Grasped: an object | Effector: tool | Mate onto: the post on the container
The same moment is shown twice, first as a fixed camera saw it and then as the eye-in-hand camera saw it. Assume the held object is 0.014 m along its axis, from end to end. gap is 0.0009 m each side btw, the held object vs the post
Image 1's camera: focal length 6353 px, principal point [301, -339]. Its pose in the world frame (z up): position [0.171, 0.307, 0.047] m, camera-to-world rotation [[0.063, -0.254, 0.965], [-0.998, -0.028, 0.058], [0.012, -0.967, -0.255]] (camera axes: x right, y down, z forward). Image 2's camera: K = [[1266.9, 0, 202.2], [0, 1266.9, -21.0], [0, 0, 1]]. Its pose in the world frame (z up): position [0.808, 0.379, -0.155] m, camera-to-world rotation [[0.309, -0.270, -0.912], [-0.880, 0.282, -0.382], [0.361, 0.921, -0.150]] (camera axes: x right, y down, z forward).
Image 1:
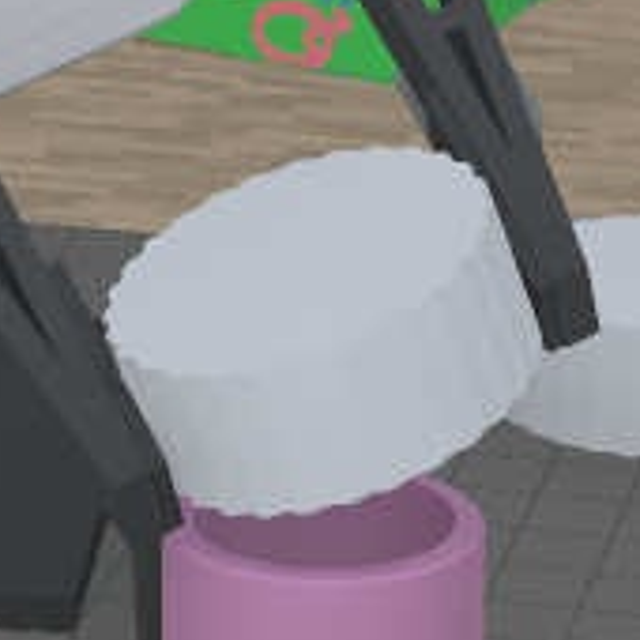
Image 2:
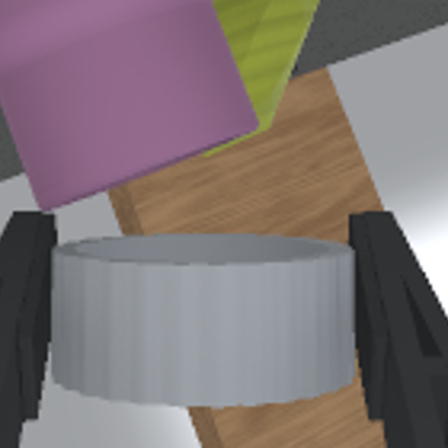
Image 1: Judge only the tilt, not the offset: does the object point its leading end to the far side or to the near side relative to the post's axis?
Far side
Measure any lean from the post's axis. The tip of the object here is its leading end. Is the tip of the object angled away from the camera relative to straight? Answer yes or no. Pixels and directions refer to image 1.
yes
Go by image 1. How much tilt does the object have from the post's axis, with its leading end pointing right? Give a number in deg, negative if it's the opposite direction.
19
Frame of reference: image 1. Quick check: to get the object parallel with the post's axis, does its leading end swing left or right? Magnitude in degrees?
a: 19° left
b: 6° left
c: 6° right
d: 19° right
a
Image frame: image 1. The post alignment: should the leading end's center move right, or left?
Left
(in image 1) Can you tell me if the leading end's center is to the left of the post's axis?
No
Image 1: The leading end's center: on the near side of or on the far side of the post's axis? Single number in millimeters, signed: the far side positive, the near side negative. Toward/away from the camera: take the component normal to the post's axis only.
1.7
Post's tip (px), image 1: [323, 517]
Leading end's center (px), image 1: [349, 396]
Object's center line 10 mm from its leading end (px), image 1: [311, 297]
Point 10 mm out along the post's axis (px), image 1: [325, 405]
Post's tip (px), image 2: [151, 170]
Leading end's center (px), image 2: [202, 247]
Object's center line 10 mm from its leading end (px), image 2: [202, 337]
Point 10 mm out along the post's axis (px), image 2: [182, 253]
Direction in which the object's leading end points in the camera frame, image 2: [0.00, -0.99, 0.10]
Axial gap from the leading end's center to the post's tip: 10.2 mm
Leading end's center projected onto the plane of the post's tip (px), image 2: [170, 162]
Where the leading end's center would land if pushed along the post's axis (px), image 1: [347, 509]
